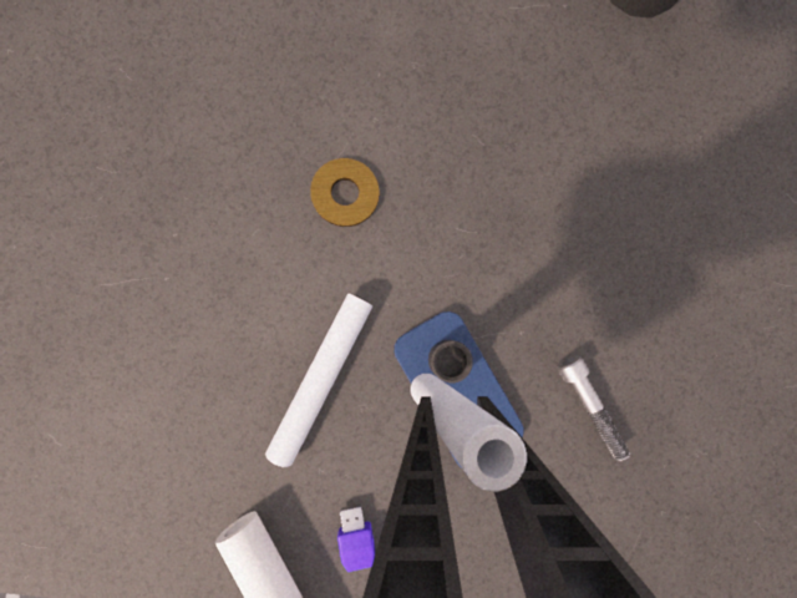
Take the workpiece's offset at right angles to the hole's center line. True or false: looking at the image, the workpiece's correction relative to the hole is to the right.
True
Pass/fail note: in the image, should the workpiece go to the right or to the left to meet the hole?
To the right
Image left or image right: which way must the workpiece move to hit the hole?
Image right
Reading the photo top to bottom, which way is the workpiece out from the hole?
Toward the bottom
